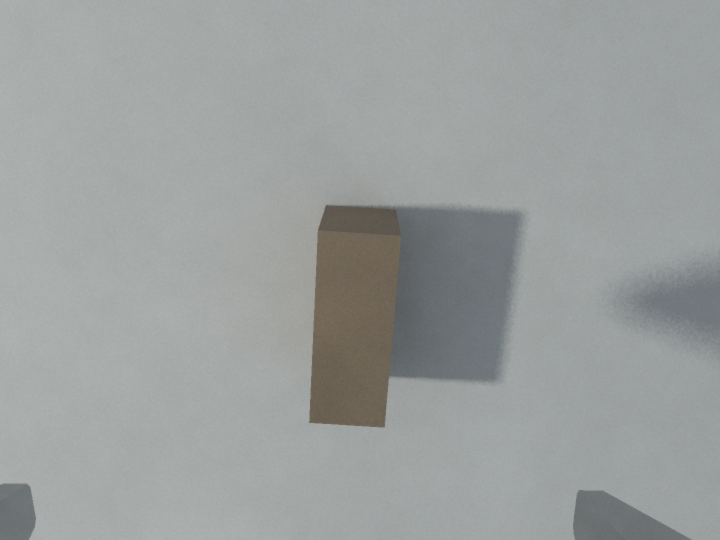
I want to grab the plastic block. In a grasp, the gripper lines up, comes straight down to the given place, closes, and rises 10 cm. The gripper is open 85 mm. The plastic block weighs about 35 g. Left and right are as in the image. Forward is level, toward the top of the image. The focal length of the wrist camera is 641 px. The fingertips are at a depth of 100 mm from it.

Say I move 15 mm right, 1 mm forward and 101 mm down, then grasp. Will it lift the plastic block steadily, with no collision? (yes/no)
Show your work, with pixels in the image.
Open fingertips: (245, 288) and (523, 291)
Their height above the table: 7 mm
Way in: clear.
The fingers overlap it by 25 mm from their tips.
Width at the pads: 21 mm
Once gripped, the pads press on it head-on.
Weight: about 35 g
Center of mass: (354, 312), 4 mm horizontally from the middle of where it's gripped
The pads can hold that.
Answer: yes
